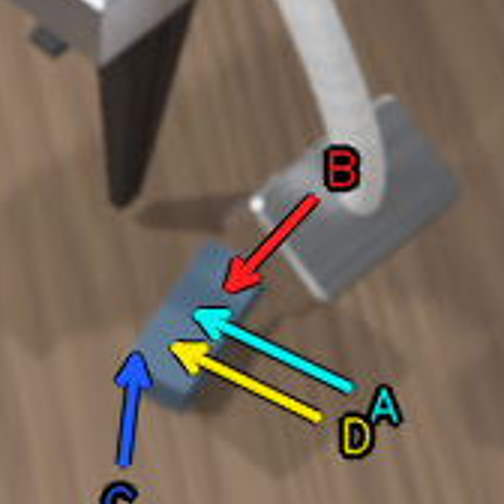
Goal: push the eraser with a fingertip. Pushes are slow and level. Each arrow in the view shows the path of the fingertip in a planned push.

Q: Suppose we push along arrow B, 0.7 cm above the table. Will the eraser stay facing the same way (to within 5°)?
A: Yes
